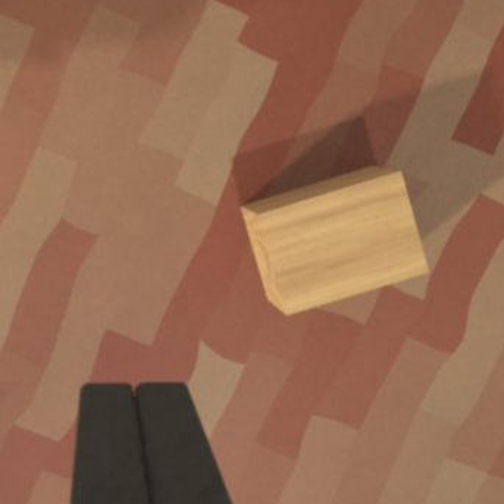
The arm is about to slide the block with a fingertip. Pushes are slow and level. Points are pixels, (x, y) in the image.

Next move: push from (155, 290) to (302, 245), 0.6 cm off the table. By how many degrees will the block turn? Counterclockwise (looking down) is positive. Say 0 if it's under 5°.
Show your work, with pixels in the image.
In the image, it goes mostly right.
The center of mass is at (331, 238).
The push's line passes through the center of mass.
Pushing right, through the center of mass, slides it with almost no turn.
Answer: 0
